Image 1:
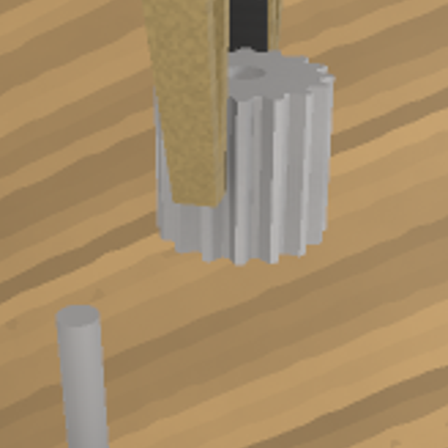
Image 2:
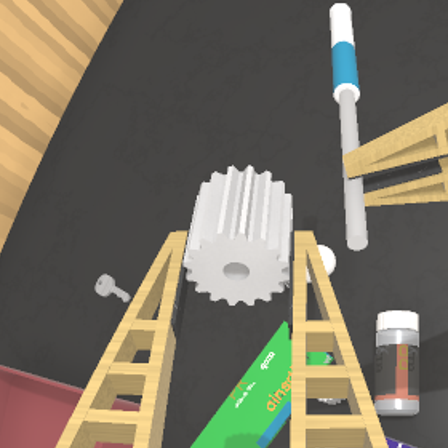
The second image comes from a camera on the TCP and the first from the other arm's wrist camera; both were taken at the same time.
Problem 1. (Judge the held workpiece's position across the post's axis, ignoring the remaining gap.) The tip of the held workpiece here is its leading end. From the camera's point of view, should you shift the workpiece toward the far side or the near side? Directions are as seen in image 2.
The far side
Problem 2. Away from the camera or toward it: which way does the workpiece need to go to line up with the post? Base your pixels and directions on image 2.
away
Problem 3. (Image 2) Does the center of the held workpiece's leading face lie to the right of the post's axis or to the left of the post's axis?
left
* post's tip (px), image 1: [77, 315]
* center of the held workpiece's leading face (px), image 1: [241, 226]
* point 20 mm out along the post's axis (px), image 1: [66, 153]
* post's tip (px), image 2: [357, 243]
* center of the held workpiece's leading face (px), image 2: [244, 203]
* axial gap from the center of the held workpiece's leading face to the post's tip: 0.5 mm
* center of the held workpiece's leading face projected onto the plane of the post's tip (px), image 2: [245, 202]
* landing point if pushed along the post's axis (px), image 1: [241, 230]
